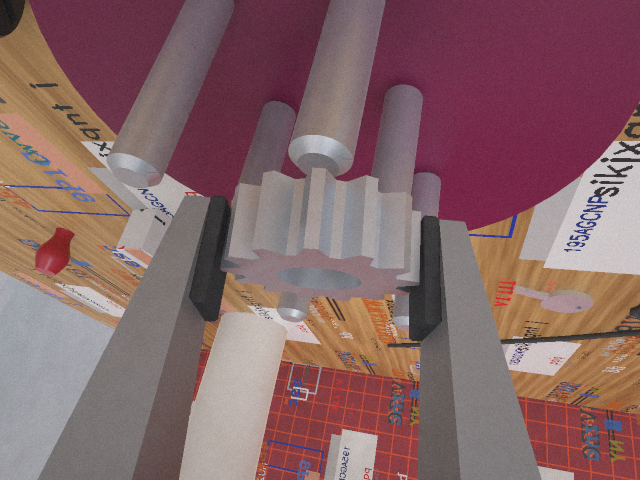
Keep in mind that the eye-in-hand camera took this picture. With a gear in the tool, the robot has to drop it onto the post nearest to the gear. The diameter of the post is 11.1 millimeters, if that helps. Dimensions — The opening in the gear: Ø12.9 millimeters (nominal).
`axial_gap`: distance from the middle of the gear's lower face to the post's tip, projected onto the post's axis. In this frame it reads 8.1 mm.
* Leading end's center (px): (325, 212)
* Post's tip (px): (318, 166)
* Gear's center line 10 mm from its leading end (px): (319, 273)
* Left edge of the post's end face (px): (297, 161)
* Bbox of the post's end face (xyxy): [297, 152, 339, 179]
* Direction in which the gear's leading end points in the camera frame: [0.09, -0.94, 0.33]
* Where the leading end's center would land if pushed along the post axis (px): (334, 171)
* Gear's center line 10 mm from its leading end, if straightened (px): (312, 269)
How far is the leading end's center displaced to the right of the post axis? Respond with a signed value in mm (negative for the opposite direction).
+2.9
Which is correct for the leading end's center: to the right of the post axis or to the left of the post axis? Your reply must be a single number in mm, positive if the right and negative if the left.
+2.9
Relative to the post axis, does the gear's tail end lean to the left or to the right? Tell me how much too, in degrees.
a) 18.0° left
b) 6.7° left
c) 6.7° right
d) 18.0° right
c
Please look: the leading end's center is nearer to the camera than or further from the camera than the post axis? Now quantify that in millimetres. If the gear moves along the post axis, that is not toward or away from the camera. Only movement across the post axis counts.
Further, 0.4 mm
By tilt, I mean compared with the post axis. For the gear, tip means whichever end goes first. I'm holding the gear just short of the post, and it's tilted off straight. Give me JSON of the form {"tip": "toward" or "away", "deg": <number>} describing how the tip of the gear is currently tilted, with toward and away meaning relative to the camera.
{"tip": "toward", "deg": 6.9}
